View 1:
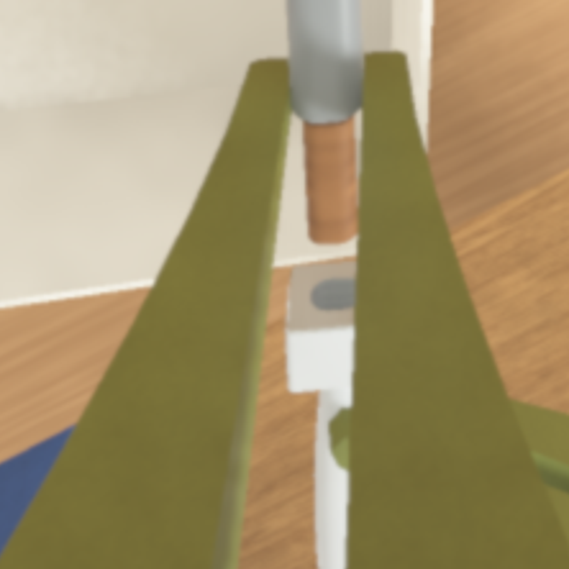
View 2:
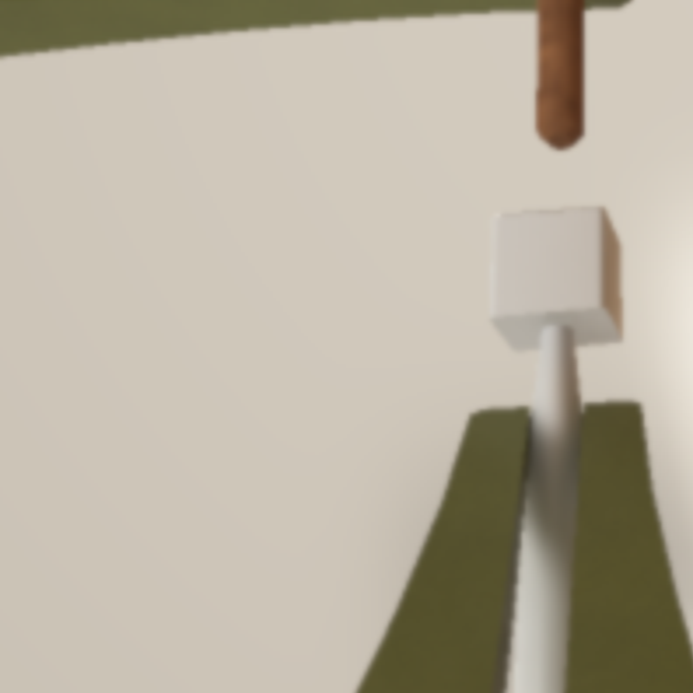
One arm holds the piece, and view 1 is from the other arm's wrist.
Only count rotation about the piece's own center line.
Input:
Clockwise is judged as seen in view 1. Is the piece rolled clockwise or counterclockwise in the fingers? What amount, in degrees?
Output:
Clockwise, 6.6 degrees
